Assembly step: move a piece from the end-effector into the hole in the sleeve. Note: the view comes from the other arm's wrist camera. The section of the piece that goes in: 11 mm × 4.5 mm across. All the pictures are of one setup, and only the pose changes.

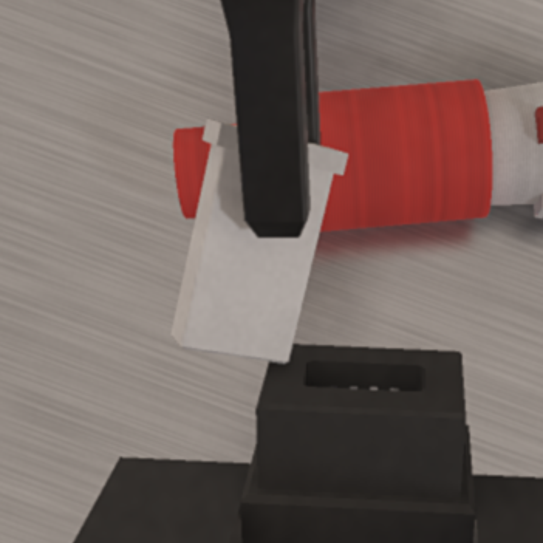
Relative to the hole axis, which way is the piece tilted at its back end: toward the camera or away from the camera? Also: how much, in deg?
Away, 15°
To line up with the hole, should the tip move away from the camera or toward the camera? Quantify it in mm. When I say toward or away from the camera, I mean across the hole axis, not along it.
Toward, 2 mm
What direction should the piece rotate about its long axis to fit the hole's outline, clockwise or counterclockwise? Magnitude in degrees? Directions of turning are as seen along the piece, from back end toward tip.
Clockwise, 24°
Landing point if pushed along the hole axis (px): (230, 368)
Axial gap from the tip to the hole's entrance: 2 mm

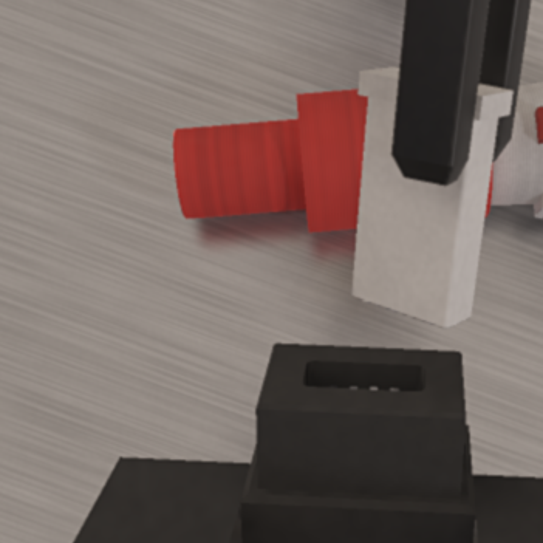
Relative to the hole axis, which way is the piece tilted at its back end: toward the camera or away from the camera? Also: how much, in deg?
Away, 4°
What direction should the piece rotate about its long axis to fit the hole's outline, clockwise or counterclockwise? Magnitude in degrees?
Counterclockwise, 34°
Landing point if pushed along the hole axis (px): (406, 377)
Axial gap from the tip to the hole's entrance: 7 mm

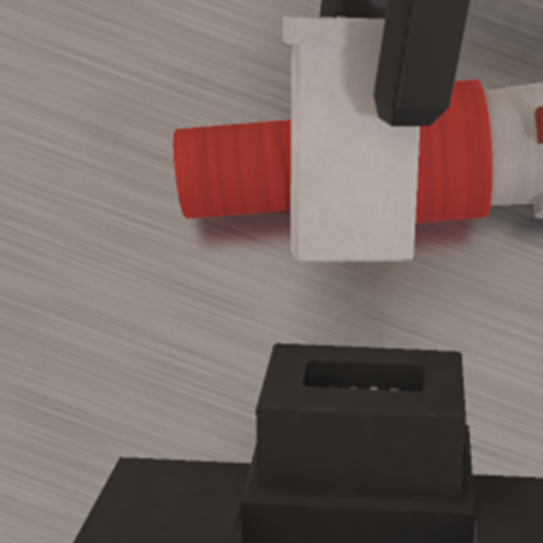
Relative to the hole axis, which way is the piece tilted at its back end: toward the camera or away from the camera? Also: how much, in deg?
Away, 8°
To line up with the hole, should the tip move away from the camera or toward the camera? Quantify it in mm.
Toward, 1 mm
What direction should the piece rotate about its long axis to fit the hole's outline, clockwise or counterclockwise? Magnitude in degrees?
Clockwise, 12°
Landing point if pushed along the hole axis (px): (349, 368)
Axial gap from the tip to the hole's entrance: 12 mm

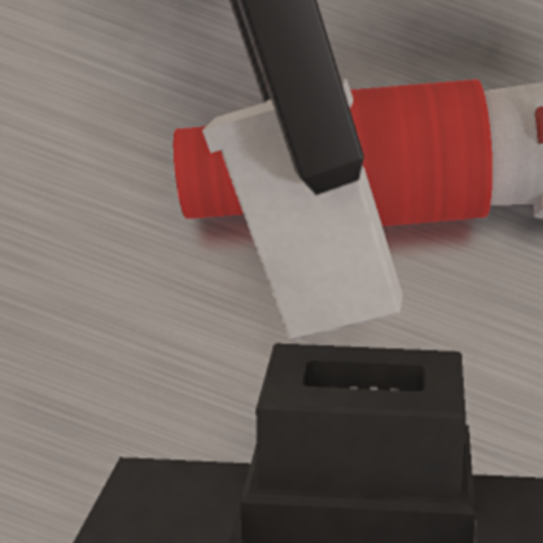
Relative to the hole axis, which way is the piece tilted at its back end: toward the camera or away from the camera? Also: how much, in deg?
Away, 4°
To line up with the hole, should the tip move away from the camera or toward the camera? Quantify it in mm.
0 mm
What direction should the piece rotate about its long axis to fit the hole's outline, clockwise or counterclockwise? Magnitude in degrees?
Counterclockwise, 2°
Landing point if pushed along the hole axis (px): (346, 375)
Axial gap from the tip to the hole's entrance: 6 mm

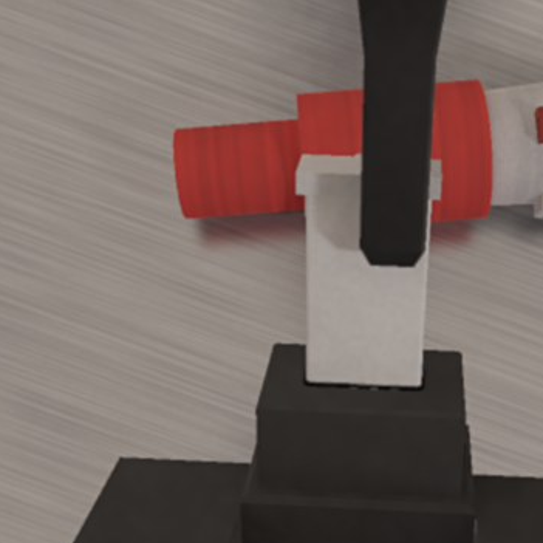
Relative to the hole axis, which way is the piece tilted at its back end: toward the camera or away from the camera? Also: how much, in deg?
0°
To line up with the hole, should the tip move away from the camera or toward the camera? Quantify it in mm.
0 mm
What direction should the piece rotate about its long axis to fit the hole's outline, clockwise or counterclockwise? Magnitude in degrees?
0°
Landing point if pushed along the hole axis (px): (364, 375)
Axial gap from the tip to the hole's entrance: 0 mm

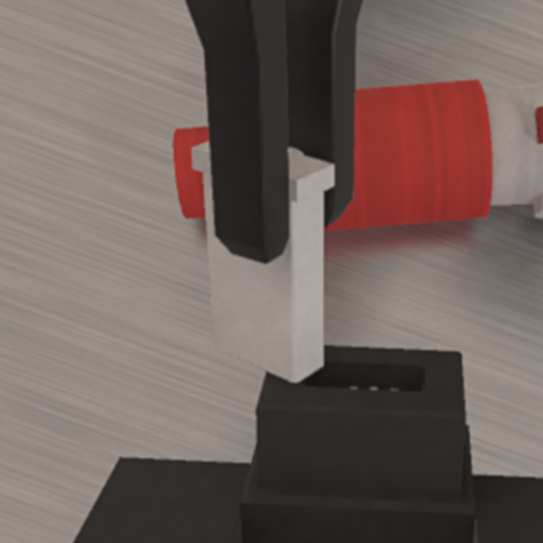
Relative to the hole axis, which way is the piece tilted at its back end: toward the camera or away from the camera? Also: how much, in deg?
Toward, 3°
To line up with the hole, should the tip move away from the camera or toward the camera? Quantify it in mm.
Toward, 3 mm
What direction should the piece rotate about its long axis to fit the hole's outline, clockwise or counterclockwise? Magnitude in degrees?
Counterclockwise, 34°
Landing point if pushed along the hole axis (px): (268, 361)
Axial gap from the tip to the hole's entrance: 0 mm

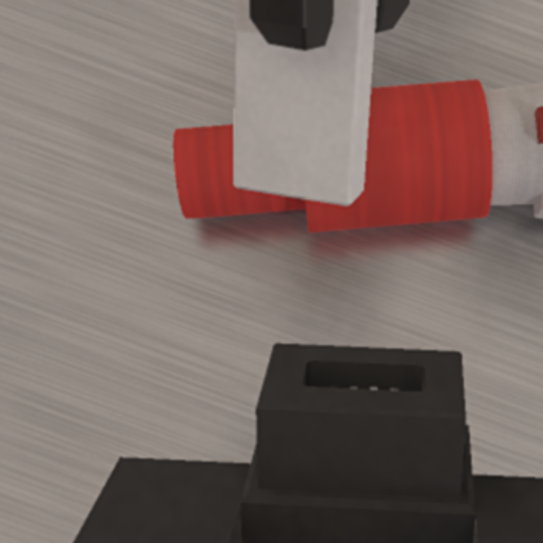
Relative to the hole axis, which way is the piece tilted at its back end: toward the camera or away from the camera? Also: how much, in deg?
0°
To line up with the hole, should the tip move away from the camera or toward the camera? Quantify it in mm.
Toward, 1 mm
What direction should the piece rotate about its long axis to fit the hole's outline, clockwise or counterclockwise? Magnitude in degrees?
Counterclockwise, 13°
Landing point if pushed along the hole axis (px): (299, 372)
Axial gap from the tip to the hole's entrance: 19 mm

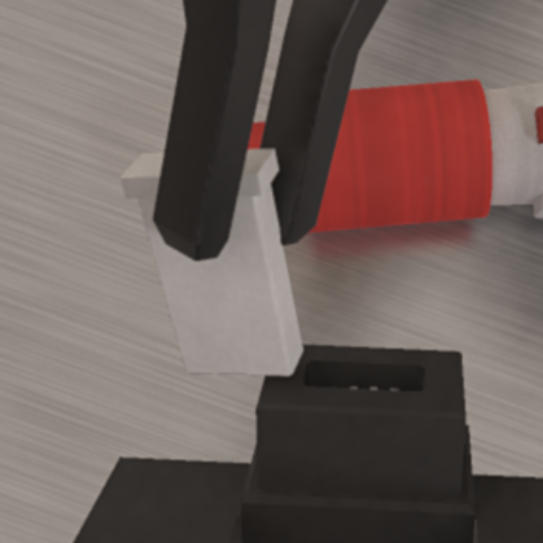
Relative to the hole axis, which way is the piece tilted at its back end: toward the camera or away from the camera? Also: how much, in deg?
Toward, 6°
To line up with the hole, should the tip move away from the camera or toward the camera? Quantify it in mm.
Toward, 1 mm
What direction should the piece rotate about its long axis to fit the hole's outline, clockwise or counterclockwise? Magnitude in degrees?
Counterclockwise, 10°
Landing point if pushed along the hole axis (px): (245, 372)
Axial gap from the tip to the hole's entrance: 1 mm
